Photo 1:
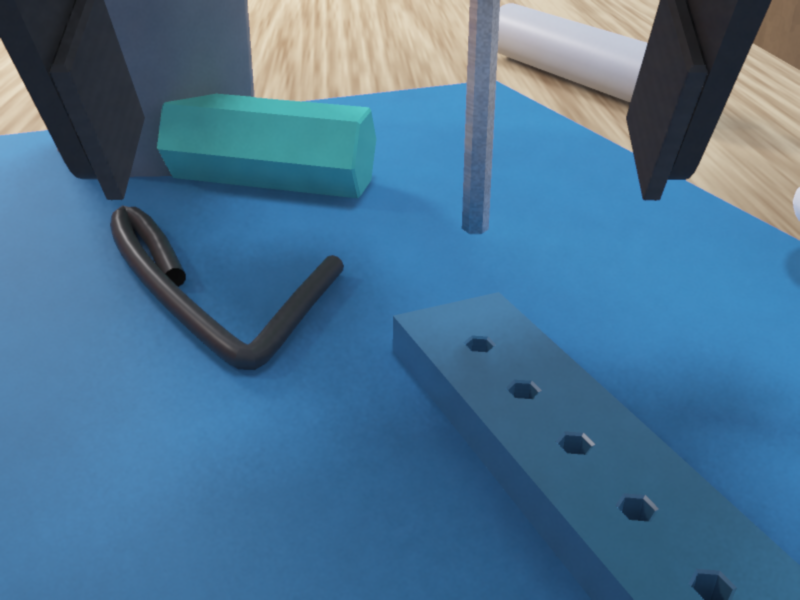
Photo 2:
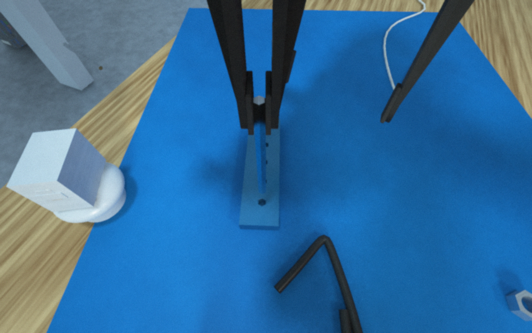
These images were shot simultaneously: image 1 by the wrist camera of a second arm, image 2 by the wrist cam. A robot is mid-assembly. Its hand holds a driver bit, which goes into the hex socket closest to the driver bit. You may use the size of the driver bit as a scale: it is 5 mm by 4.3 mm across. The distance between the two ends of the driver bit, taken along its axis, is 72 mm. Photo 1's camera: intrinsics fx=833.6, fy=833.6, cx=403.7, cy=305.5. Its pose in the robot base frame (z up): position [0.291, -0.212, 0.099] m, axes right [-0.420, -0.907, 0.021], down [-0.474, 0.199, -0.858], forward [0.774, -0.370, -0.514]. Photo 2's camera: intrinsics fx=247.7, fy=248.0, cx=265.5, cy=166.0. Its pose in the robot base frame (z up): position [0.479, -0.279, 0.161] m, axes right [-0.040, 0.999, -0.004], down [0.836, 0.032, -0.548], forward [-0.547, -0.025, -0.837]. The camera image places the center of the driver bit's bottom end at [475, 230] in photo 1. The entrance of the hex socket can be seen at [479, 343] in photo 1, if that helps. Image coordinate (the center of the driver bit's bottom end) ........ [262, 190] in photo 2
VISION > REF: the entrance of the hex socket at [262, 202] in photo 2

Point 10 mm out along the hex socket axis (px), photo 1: [483, 300]
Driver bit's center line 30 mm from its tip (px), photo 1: [482, 66]
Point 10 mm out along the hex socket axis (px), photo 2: [261, 195]
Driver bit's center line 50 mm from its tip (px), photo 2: [260, 138]
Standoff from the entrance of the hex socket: 23.3 mm
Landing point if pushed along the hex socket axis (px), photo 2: [262, 206]
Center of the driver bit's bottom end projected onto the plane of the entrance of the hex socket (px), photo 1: [467, 335]

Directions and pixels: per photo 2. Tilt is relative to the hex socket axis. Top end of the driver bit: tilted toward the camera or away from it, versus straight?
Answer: Toward

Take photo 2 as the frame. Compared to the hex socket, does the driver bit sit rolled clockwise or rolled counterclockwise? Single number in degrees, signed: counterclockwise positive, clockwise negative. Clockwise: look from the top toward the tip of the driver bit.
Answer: 2

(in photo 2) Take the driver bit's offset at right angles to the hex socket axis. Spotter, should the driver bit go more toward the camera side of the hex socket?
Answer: No

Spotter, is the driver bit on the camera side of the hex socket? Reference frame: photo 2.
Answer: Yes

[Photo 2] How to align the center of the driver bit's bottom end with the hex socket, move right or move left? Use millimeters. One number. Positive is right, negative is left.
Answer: -0.5

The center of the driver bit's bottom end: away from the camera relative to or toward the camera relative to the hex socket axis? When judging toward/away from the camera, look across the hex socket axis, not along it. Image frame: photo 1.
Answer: Away

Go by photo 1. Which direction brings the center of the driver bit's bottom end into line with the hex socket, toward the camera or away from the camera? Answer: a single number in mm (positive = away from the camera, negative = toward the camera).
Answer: -2.6

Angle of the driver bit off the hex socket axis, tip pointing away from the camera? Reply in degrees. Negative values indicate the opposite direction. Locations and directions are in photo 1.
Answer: -2

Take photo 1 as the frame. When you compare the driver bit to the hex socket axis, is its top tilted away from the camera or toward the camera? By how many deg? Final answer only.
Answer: Away, 2 deg

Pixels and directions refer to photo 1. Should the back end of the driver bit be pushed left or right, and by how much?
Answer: Right, 2°

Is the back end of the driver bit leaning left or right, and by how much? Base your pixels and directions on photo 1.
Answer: Left, 2°
